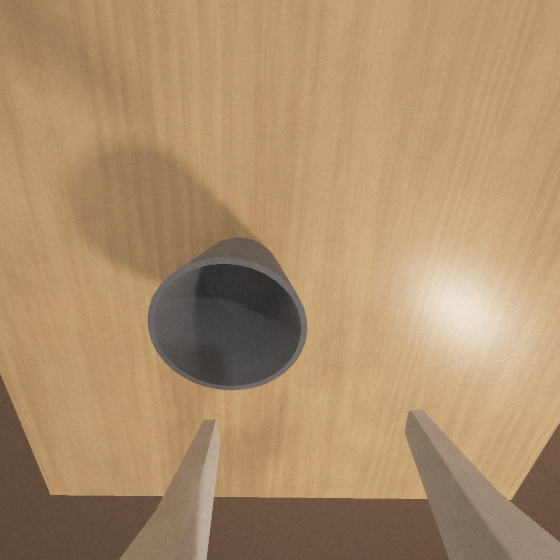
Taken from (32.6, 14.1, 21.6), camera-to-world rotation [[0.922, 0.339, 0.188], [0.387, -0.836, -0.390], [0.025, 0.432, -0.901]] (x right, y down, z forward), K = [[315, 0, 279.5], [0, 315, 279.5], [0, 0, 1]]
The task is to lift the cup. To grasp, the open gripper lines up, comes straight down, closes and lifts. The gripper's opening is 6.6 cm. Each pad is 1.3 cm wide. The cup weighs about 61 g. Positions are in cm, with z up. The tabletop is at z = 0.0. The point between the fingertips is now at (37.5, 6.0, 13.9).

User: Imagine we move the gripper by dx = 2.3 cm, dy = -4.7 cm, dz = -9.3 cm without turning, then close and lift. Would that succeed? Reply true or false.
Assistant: false

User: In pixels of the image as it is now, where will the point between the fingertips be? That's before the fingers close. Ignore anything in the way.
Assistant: (298, 363)

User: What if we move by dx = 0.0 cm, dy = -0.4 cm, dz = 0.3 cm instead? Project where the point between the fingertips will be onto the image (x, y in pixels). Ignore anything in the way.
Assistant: (309, 440)

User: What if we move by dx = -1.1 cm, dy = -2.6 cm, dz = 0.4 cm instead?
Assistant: (256, 474)

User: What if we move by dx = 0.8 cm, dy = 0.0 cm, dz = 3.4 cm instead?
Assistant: (355, 546)

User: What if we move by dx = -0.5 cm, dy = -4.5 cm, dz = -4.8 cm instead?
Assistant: (258, 403)
